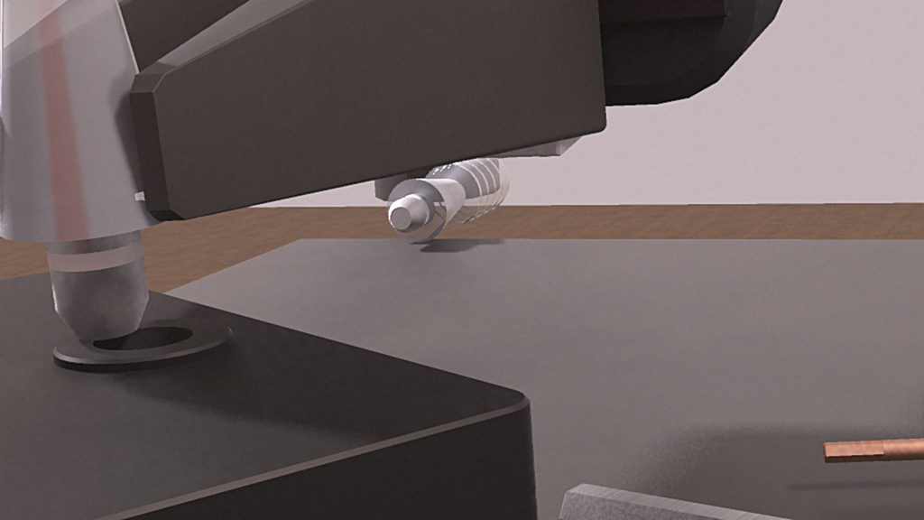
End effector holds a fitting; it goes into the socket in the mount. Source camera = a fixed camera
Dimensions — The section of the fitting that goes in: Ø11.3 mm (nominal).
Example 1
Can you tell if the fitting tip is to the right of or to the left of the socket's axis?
Left
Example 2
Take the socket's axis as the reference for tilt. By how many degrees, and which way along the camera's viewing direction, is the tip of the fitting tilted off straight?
3° away from the camera
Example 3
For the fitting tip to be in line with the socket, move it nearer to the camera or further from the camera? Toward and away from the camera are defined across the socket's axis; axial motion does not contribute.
Nearer
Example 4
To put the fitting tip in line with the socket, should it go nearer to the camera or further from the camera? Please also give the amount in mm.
4 mm nearer
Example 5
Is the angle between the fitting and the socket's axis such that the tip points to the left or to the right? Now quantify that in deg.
2° right
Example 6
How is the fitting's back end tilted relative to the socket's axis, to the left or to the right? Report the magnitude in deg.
2° left
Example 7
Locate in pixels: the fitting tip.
(106, 331)
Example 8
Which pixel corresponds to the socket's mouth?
(143, 338)
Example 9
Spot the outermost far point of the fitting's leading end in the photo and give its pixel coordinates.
(106, 323)
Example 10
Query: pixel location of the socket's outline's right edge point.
(193, 332)
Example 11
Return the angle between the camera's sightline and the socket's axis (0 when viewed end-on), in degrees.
78
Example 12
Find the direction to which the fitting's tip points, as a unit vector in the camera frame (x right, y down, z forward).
[0.09, 0.97, 0.24]
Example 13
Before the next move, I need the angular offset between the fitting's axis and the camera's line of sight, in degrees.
75
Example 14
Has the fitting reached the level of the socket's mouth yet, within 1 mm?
Yes
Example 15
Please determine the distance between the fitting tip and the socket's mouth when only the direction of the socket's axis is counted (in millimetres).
1
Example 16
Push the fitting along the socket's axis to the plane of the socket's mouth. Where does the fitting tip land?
(107, 335)
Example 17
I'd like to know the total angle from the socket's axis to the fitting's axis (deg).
4
